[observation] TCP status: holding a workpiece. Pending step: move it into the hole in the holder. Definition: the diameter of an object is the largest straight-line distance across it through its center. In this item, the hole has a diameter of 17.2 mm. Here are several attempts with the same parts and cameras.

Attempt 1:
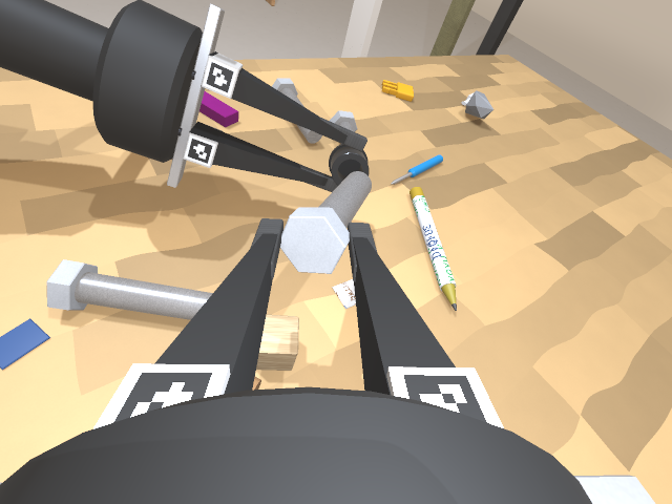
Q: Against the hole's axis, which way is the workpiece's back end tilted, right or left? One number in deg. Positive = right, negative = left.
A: -17
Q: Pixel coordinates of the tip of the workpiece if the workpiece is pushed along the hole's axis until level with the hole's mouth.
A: (354, 172)

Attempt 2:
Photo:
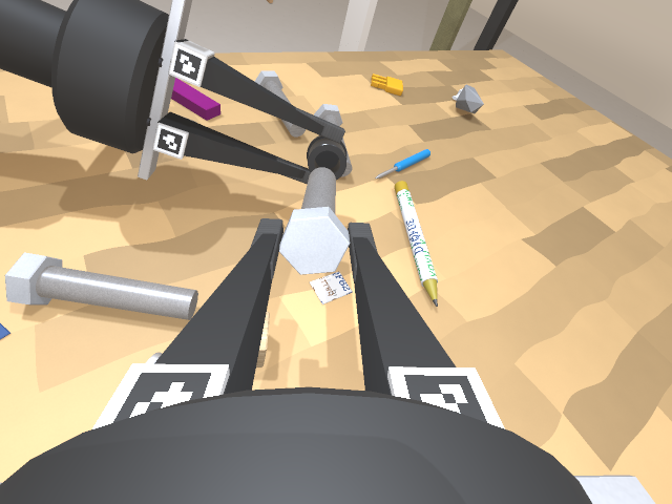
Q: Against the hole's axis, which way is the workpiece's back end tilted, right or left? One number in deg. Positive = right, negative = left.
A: -2
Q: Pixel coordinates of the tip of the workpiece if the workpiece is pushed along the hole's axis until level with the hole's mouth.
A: (322, 171)

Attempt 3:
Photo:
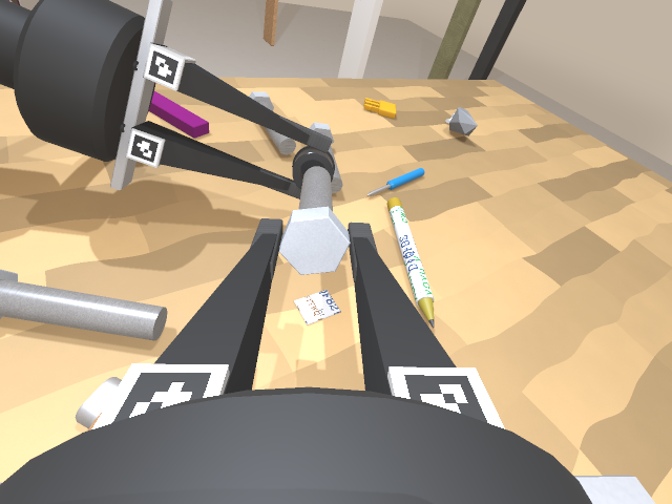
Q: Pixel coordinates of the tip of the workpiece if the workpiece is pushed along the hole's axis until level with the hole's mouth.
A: (317, 178)

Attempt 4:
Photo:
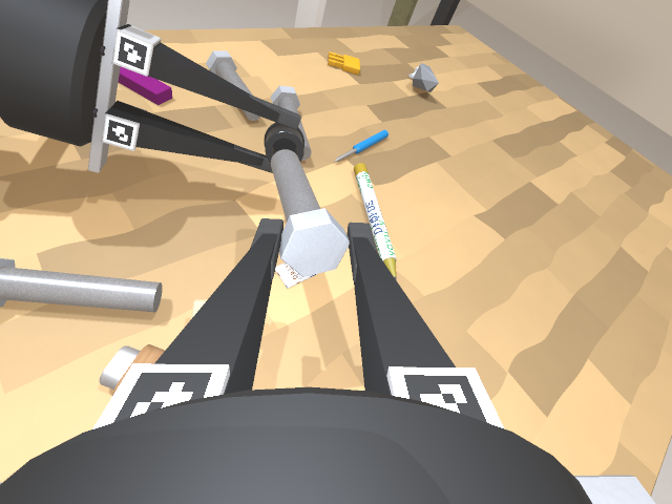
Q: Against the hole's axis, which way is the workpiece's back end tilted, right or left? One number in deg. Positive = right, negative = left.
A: 7
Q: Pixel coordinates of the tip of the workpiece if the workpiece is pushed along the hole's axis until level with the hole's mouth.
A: (284, 147)

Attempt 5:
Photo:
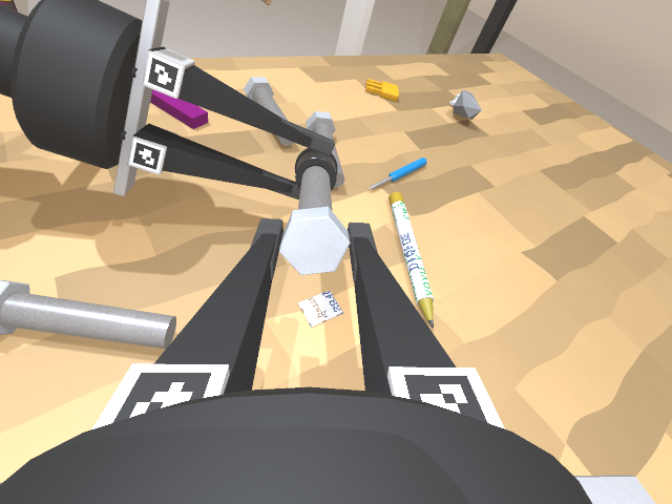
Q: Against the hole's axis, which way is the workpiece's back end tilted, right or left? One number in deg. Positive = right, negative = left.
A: 0
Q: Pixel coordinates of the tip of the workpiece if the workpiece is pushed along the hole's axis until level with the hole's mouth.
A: (315, 177)

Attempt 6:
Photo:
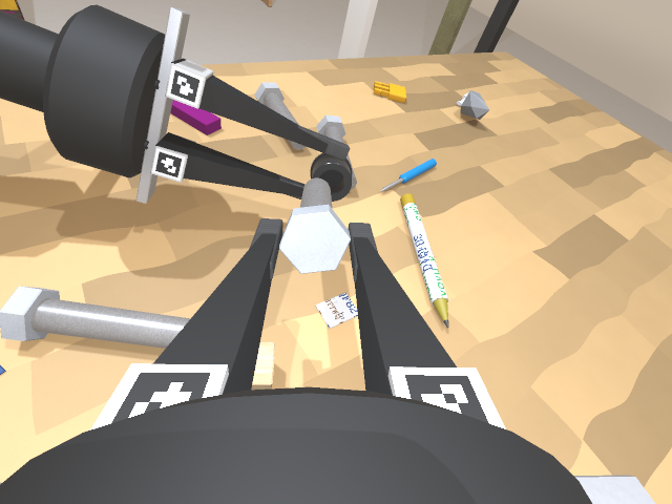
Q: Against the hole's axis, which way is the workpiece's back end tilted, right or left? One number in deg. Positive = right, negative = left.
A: 0
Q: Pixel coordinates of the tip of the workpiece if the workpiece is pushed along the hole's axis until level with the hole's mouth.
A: (317, 188)

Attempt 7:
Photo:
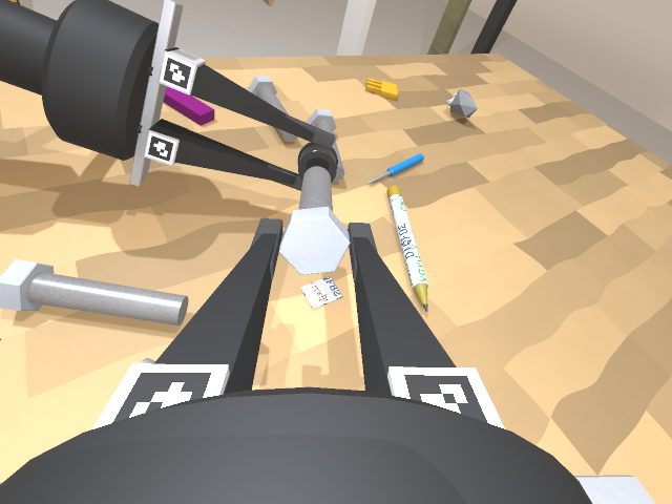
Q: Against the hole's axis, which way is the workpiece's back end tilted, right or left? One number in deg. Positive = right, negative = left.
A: 0
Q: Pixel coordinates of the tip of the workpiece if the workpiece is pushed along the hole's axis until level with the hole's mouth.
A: (317, 170)

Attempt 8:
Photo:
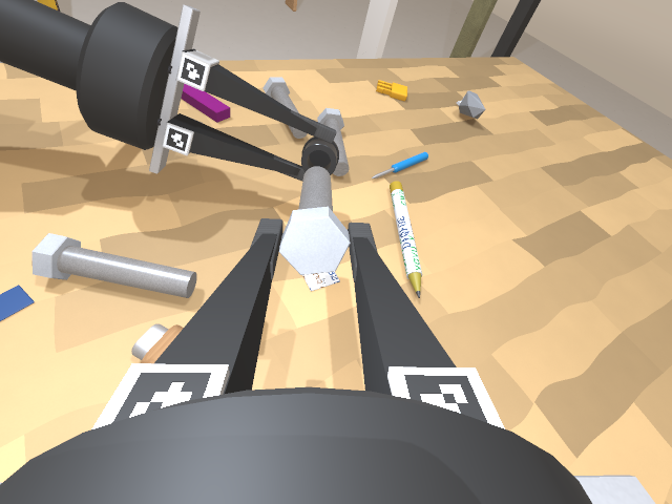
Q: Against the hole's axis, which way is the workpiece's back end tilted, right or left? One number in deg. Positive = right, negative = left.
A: 3
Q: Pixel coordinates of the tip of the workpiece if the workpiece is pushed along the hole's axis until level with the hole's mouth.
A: (321, 162)
